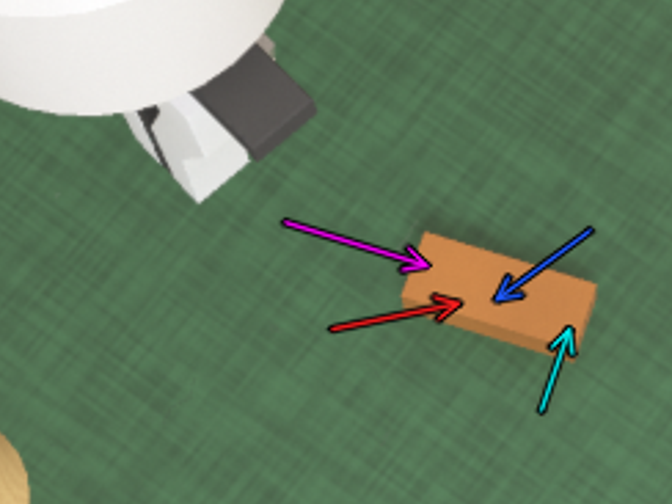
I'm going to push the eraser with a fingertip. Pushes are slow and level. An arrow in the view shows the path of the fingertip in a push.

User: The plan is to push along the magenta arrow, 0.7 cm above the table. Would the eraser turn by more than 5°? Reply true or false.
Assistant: false
